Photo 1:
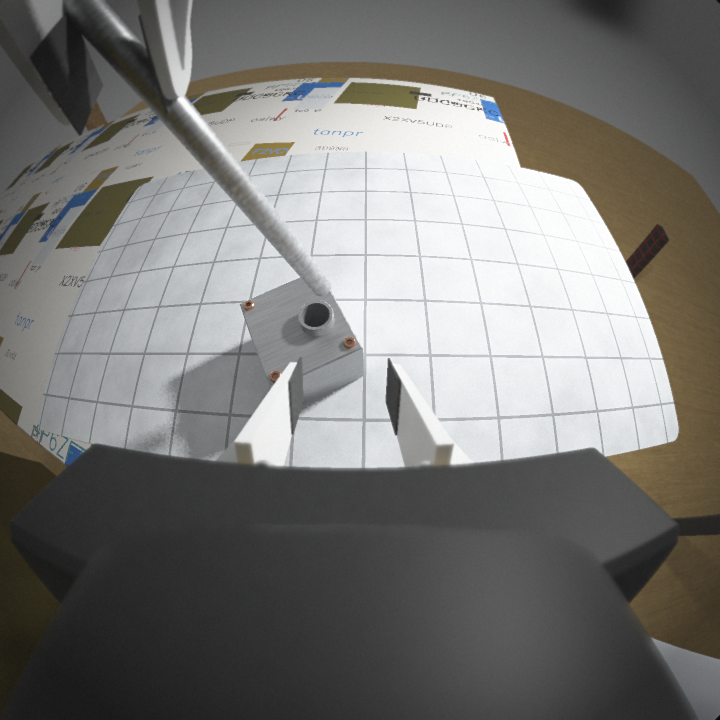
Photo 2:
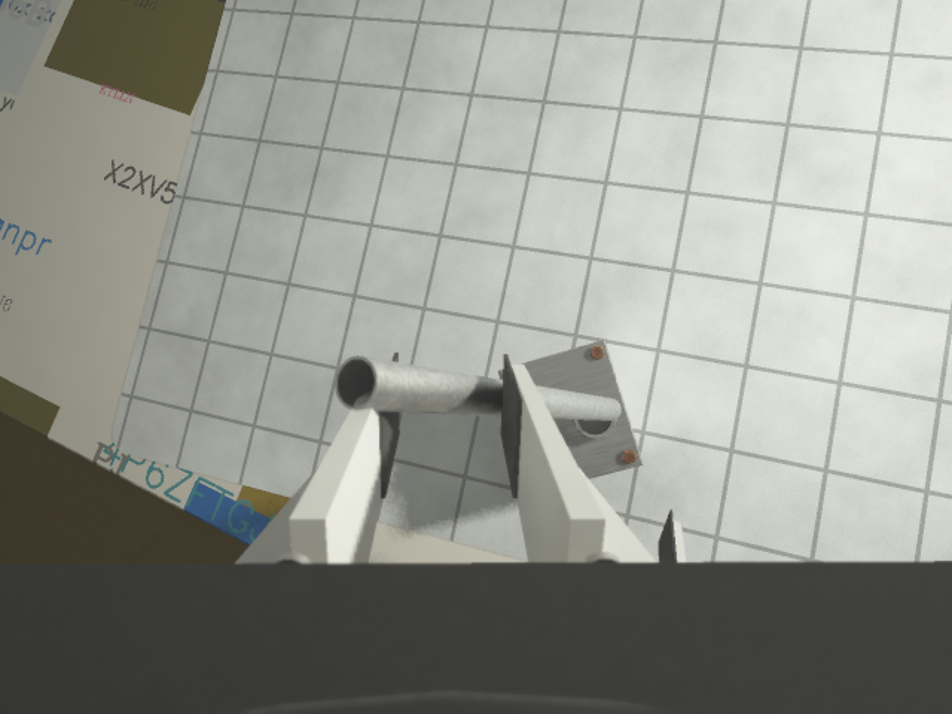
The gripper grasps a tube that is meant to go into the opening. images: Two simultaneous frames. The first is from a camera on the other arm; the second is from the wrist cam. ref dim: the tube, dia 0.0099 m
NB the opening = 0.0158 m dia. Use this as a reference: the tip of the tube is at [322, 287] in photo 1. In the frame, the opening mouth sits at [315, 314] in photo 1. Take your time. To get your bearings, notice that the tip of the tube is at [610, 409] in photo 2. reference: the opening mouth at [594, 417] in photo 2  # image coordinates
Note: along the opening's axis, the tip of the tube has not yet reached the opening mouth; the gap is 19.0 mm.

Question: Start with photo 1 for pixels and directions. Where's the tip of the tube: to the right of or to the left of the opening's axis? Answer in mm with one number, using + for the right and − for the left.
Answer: 7
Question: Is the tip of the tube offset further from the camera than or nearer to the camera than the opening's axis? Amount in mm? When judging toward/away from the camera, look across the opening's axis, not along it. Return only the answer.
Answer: Further, 3 mm
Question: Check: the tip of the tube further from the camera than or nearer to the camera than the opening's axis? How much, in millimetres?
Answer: Further, 3 mm
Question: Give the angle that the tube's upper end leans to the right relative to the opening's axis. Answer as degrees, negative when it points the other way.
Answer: -18
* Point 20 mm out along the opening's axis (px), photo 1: [310, 294]
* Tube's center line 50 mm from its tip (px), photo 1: [271, 224]
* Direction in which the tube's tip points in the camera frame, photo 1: [0.31, 0.32, 0.89]
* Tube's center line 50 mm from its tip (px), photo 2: [571, 405]
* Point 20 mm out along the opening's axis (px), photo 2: [595, 416]
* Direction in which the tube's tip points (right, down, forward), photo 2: [0.48, 0.11, 0.87]
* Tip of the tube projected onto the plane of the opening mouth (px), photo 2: [608, 411]
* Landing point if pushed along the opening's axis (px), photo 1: [326, 307]
